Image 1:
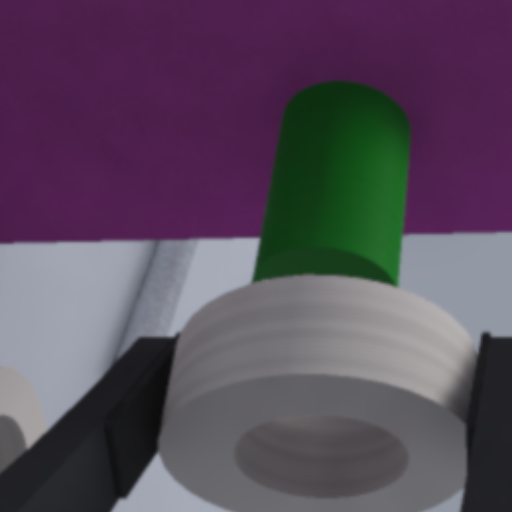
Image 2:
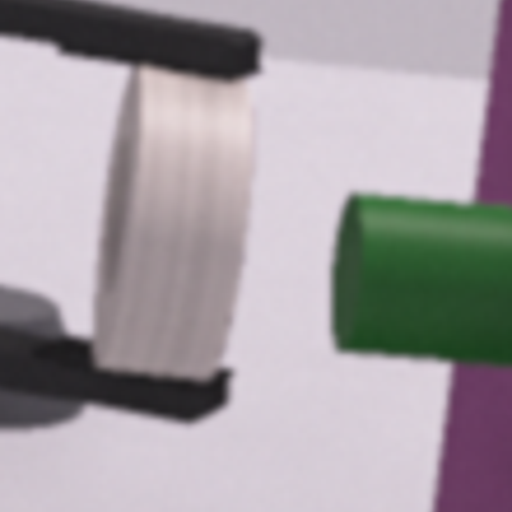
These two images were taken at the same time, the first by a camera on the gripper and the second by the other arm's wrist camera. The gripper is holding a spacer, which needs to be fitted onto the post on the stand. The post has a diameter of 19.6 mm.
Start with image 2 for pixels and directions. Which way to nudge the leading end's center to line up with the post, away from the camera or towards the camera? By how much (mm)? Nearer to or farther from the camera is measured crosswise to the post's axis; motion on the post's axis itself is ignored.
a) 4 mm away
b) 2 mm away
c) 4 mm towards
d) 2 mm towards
c
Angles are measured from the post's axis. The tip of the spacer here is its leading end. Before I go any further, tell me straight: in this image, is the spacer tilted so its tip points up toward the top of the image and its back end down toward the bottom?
No
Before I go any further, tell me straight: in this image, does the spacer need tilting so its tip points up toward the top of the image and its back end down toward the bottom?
Yes
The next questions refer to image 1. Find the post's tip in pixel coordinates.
[325, 291]
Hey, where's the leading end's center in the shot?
[330, 363]
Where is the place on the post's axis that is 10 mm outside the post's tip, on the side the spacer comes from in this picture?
[317, 352]
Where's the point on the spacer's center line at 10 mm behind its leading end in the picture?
[324, 433]
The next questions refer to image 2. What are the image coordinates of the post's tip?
[345, 272]
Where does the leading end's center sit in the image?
[225, 228]
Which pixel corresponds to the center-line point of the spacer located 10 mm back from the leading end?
[144, 218]
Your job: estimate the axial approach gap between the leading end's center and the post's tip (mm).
15 mm
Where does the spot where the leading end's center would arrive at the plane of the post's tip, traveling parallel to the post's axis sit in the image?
[342, 239]
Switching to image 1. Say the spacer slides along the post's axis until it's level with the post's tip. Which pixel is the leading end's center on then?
[342, 271]
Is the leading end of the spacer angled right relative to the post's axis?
No
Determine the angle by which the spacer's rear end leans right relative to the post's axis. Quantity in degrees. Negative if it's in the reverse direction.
2
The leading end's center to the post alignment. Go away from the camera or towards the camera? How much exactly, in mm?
Away, 5 mm
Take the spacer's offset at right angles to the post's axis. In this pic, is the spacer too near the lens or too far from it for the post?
Too near
